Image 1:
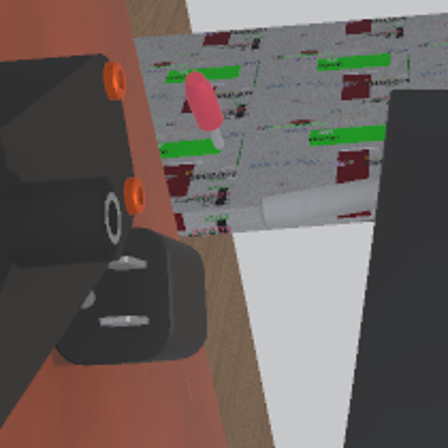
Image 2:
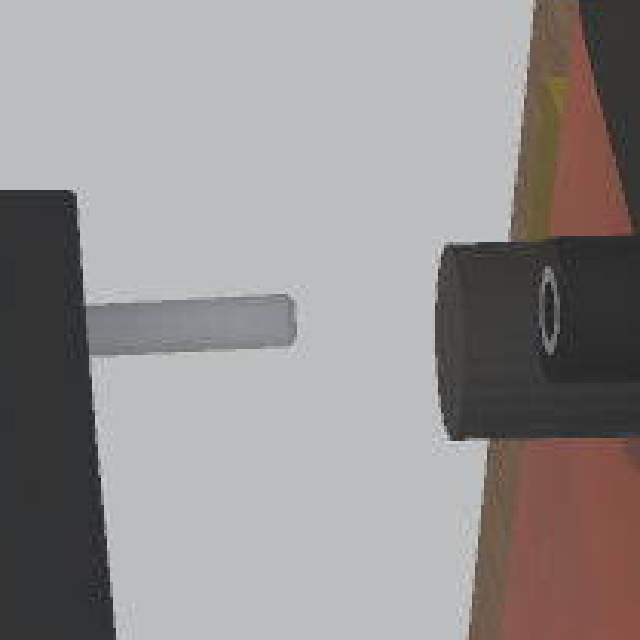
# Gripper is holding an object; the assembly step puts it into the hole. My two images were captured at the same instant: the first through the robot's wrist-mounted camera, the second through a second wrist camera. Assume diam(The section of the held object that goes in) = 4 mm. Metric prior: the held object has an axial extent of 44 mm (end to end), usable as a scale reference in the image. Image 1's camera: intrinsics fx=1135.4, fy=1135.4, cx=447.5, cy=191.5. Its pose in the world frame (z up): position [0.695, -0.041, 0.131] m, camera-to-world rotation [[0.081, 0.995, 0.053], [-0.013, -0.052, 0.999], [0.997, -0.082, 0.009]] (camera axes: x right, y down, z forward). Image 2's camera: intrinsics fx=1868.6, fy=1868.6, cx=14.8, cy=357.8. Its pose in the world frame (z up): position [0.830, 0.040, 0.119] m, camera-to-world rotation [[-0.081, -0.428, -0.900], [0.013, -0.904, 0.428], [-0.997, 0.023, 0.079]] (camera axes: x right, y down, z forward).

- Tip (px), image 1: (261, 214)
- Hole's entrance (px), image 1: (113, 218)
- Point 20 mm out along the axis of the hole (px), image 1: (270, 205)
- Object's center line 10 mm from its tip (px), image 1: (339, 199)
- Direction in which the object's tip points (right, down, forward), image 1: [-0.98, 0.18, -0.02]
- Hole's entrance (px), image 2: (549, 310)
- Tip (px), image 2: (295, 319)
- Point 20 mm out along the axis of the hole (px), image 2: (280, 317)
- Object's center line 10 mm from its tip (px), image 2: (162, 327)
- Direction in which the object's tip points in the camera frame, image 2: [0.98, -0.05, -0.18]
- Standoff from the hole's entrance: 18.9 mm
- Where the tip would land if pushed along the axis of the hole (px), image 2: (553, 313)
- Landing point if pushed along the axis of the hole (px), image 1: (112, 226)

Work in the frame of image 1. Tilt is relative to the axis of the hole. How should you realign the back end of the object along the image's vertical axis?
Tilt it down

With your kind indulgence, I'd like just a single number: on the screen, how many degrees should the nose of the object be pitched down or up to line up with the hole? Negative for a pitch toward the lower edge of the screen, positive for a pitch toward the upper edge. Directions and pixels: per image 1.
+6°

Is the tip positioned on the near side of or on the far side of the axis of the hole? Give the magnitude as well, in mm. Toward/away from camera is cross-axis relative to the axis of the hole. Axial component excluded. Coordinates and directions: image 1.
0.7 mm to the near side

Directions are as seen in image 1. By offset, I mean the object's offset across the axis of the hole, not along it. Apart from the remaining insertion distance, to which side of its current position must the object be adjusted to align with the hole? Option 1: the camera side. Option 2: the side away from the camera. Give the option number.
2

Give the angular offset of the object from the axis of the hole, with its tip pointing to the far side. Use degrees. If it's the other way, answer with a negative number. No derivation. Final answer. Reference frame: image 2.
-6
